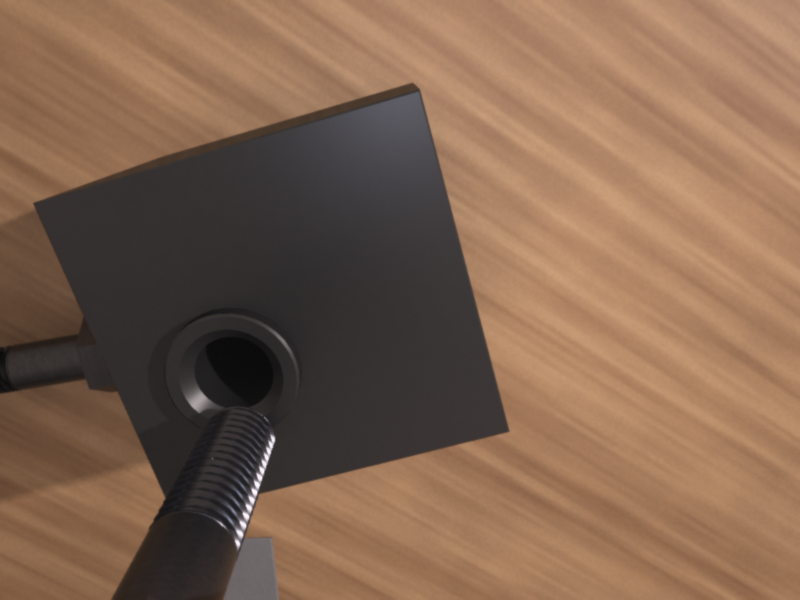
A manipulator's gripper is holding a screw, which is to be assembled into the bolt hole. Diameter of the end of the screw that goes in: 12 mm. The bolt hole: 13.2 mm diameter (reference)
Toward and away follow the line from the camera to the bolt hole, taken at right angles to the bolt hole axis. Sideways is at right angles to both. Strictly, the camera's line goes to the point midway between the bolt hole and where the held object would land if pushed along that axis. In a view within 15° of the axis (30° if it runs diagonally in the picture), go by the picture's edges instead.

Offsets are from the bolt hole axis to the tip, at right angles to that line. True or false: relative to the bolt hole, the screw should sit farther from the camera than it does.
False
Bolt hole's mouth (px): [231, 378]
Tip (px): [240, 436]
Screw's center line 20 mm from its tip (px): [209, 507]
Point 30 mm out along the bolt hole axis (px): [176, 478]
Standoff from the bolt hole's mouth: 2.6 mm
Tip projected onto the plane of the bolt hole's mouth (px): [244, 428]
